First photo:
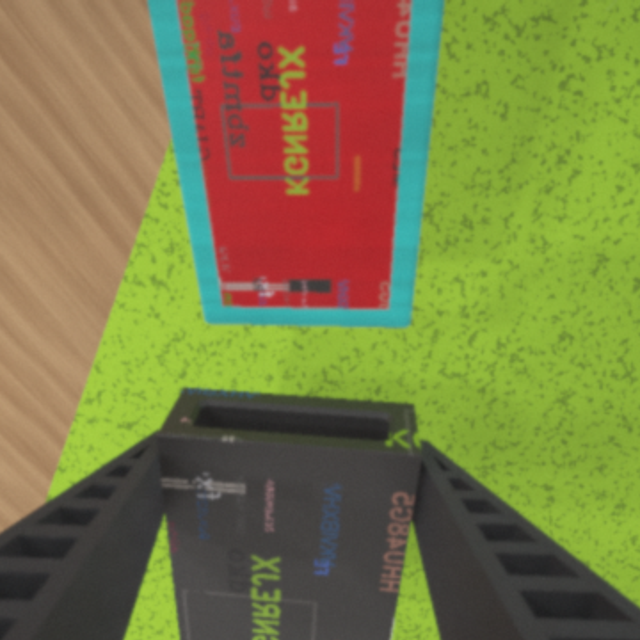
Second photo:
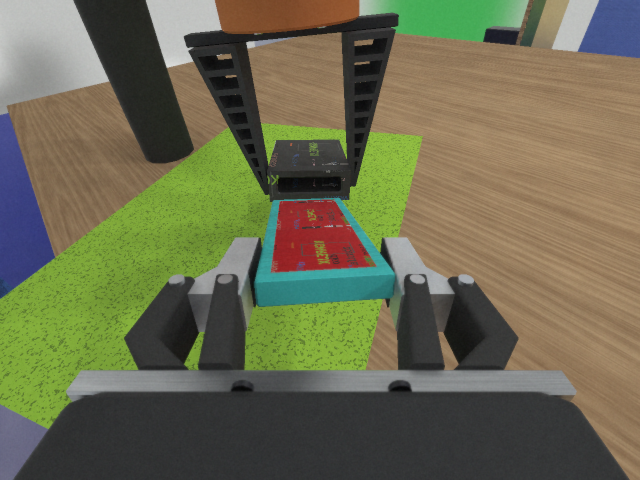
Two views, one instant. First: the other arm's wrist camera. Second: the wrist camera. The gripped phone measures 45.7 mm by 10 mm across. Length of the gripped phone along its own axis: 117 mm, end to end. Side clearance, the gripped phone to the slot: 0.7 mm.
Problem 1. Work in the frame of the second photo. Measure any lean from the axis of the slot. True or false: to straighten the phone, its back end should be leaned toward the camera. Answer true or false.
false
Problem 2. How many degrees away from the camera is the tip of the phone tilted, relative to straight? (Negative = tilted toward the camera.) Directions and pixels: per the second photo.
12°
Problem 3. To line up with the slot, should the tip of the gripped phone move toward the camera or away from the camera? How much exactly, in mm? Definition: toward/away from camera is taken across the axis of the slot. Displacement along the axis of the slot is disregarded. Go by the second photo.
Toward, 4.6 mm
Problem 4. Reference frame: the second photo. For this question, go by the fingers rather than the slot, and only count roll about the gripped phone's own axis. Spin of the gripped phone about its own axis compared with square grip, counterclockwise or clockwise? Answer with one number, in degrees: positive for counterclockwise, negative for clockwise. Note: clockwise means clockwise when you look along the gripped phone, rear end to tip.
1
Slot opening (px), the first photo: (292, 419)
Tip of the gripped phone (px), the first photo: (307, 315)
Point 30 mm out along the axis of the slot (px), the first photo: (295, 299)
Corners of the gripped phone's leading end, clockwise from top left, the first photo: (215, 303), (405, 306), (407, 328), (207, 323)
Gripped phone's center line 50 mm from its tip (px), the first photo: (298, 59)
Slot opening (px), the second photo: (309, 185)
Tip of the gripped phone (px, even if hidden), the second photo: (306, 205)
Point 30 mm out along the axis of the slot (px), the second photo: (310, 202)
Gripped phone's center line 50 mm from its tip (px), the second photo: (312, 228)
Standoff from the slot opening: 24.8 mm
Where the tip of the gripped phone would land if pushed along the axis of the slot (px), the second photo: (306, 191)
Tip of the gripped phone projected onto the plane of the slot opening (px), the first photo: (303, 410)
